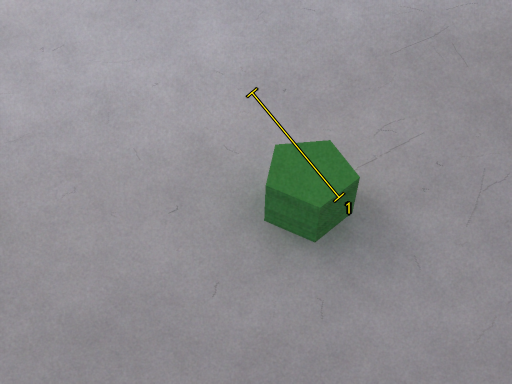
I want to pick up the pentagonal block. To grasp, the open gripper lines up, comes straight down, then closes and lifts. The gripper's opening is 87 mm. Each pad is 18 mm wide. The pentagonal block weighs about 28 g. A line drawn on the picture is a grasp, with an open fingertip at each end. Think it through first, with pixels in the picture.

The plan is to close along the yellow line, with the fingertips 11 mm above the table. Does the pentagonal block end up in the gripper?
Open fingertips: (252, 92) and (339, 197)
Way in: a finger hits the pentagonal block at (329, 182).
Answer: No.
